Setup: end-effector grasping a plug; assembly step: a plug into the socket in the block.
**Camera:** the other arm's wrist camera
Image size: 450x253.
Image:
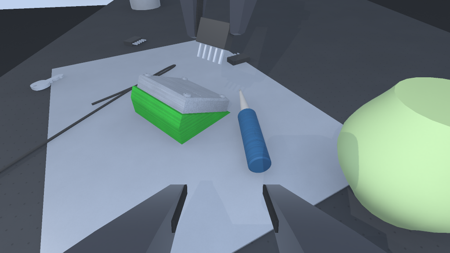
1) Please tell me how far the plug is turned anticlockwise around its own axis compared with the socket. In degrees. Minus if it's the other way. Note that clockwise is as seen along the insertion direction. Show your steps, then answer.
Across its leading end, its midline runs from (197, 56) to (220, 64)
Matched to the socket, that would run from (197, 56) to (220, 64)
So it's rolled about 0°
Answer: 0
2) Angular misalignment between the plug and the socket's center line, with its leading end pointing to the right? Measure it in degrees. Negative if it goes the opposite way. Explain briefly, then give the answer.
Leading end at (208, 60)
20 mm back along its center line: (216, 29)
If it were straight, that would be at (216, 29)
The difference has a component of 0.3 px to the left
At about 1.54 px/mm, that's 0.3 / 1.54 = 0.2 mm
Its back end leans asin(0.2 / 20) = 1° that way, so its leading end points to the right
Answer: 1
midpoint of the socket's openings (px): (191, 91)
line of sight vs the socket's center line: 78 degrees
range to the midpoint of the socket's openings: 21.5 cm
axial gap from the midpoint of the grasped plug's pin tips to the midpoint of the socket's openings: 32.7 mm
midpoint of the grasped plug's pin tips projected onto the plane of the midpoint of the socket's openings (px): (197, 105)
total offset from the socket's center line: 40.7 mm
